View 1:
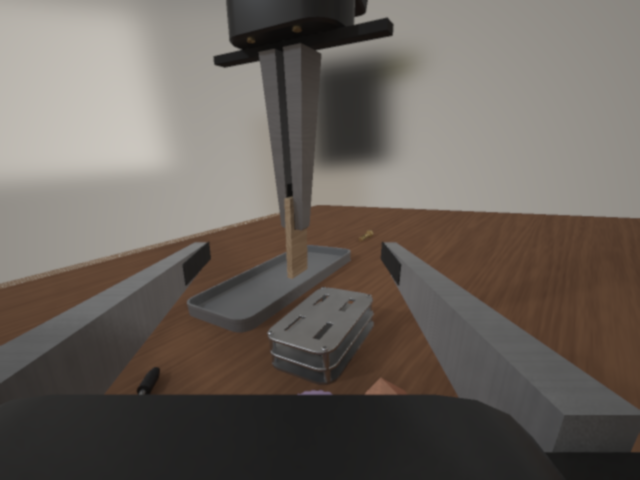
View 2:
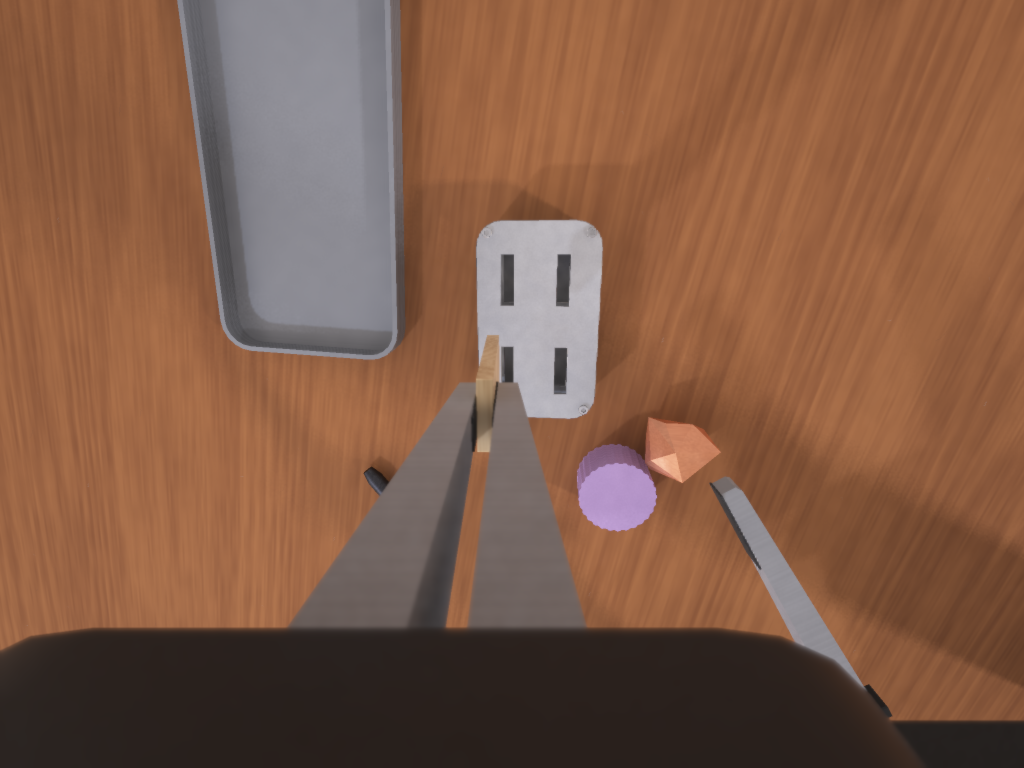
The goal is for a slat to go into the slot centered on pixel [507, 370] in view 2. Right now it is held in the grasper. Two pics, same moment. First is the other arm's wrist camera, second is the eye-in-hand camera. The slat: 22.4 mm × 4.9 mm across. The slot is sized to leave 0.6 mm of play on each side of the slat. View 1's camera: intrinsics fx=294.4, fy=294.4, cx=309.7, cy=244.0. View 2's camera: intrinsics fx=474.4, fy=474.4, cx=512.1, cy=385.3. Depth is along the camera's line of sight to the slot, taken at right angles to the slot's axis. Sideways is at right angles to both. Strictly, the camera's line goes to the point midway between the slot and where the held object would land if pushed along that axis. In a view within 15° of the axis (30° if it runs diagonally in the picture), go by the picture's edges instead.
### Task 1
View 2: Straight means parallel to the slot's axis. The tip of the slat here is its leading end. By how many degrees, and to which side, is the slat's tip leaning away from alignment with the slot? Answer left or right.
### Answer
5 degrees, left

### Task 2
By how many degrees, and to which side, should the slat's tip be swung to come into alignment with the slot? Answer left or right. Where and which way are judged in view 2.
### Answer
5 degrees, right

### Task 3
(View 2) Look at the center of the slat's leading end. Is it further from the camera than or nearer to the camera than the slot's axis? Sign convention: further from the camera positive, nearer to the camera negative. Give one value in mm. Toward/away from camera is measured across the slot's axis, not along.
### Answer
-12.1

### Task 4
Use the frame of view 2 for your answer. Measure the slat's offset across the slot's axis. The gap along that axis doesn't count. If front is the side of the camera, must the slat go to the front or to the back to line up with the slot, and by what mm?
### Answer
To the back, 12.1 mm.

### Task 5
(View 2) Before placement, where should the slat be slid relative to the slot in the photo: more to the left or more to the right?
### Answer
It should be slid more to the right.

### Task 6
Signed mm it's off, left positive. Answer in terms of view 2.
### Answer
7.4 mm
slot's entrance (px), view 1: [295, 323]
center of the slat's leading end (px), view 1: [297, 273]
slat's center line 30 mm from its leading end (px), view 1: [296, 238]
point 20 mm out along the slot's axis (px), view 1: [292, 301]
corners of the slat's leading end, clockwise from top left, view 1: [287, 277], [302, 268], [307, 269], [292, 279]
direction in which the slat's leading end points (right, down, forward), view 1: [0.01, 0.95, 0.32]
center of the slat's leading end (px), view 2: [493, 361]
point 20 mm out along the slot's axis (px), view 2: [503, 381]
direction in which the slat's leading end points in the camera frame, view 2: [0.00, -0.30, 0.95]
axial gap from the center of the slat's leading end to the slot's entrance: 37.9 mm
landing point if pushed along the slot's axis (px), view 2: [503, 342]
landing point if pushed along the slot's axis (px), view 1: [302, 314]
